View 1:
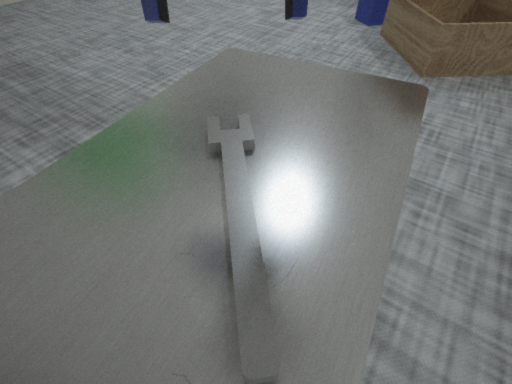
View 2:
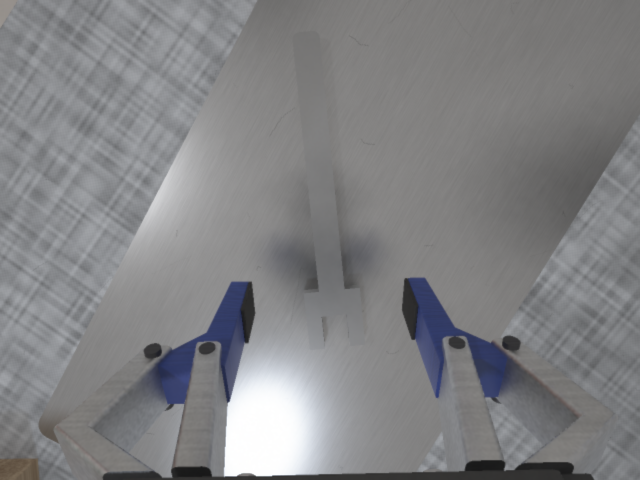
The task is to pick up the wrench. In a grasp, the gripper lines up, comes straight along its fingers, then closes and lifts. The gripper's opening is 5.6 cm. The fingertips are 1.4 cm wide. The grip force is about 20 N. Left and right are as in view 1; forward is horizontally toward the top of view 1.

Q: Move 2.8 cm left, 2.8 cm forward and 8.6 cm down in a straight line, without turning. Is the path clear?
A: No

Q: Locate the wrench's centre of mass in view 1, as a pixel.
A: (238, 193)
